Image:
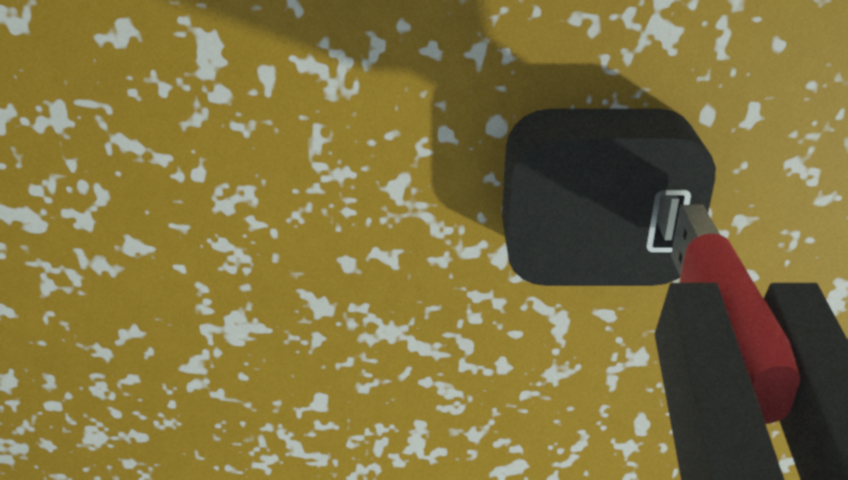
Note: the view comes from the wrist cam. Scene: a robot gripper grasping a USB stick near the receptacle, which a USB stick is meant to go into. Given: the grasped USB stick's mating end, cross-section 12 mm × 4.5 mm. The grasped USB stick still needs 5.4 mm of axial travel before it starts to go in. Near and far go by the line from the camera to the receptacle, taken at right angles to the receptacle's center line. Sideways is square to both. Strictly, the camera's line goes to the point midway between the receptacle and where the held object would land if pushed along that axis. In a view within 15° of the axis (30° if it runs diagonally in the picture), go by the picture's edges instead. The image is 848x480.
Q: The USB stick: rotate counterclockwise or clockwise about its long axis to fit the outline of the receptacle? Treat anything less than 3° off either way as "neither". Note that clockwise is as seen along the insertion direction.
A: neither

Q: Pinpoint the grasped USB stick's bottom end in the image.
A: (686, 230)

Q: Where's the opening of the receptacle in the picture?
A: (668, 221)

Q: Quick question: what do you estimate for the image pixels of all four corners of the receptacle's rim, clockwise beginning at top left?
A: (660, 194), (685, 194), (675, 247), (651, 247)

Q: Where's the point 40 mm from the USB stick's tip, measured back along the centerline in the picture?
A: (756, 365)

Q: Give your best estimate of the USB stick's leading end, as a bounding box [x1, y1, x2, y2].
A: [670, 203, 703, 256]

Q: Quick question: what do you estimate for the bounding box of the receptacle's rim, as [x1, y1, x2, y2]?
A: [651, 194, 685, 247]

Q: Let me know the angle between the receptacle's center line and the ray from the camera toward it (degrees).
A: 34.3°

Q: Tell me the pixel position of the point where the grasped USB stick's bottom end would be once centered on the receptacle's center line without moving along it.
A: (675, 235)

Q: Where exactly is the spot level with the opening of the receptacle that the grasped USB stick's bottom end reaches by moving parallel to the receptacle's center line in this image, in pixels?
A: (679, 216)
